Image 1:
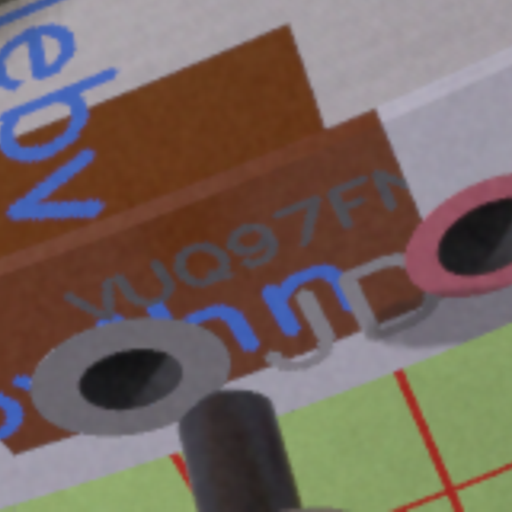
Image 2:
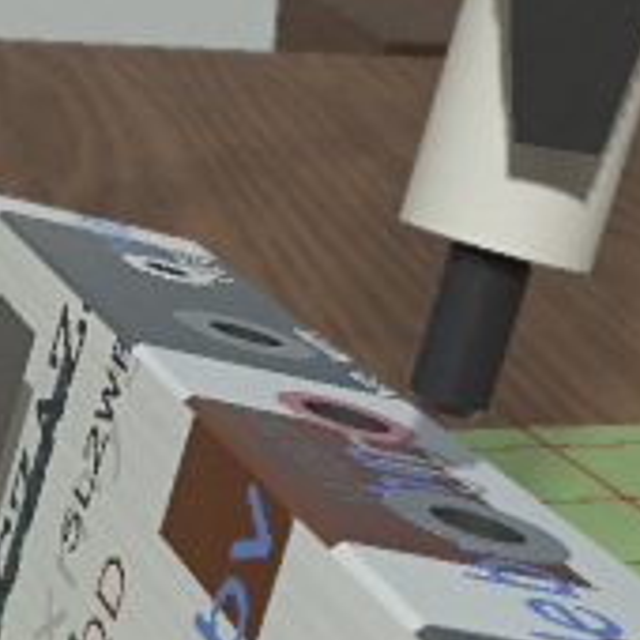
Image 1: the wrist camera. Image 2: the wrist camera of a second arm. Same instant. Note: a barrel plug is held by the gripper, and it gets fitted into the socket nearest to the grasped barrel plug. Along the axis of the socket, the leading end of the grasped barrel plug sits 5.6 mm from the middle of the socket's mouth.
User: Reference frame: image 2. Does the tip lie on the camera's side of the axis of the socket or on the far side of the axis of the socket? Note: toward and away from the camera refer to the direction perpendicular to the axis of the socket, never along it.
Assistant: Far side
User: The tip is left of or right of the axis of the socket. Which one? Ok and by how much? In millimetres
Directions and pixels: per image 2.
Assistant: 4 mm left
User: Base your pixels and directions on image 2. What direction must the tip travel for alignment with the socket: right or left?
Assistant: Right
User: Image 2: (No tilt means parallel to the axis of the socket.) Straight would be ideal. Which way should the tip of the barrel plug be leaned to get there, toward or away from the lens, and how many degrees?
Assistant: Away from the lens, 2.2°
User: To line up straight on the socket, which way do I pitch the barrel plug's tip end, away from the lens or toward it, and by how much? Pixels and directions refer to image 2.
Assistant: Away from the lens, 2.2°
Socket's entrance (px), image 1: (130, 379)
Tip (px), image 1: (223, 408)
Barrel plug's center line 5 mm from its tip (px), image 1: (242, 480)
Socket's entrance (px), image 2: (477, 525)
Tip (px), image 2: (443, 410)
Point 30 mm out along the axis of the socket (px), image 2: (634, 55)
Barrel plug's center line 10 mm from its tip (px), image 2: (489, 259)
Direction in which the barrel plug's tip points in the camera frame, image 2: [-0.26, 0.95, 0.18]
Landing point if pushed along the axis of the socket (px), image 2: (417, 491)
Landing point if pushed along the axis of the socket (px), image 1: (207, 332)
